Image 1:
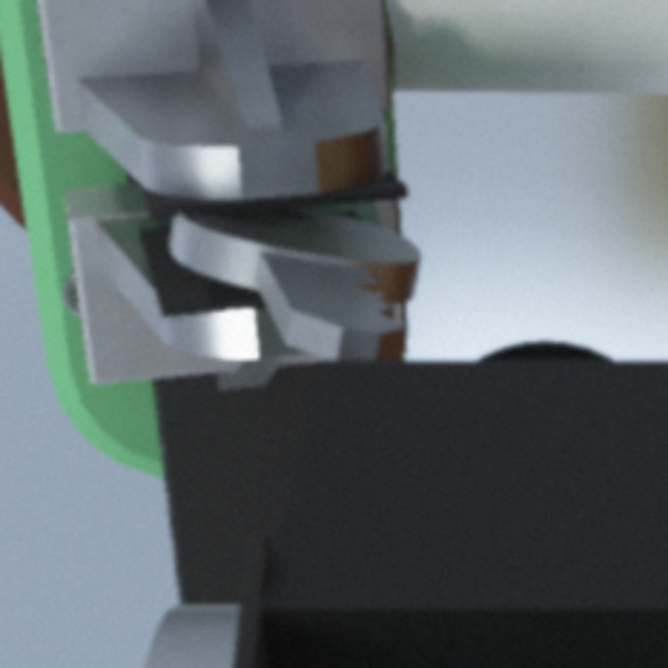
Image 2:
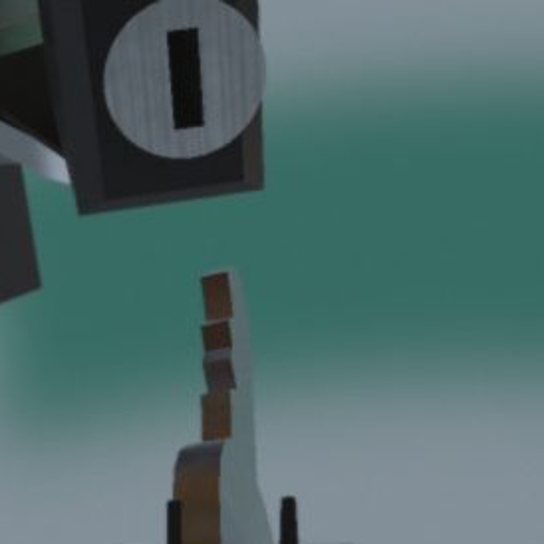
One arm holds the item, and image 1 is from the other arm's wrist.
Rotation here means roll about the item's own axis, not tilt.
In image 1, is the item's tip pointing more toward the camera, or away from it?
toward
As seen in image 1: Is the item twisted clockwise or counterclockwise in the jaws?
clockwise
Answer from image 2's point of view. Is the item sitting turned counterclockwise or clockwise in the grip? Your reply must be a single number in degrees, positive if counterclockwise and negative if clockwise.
14
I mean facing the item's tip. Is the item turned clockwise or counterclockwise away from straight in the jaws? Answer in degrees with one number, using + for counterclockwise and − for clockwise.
-14
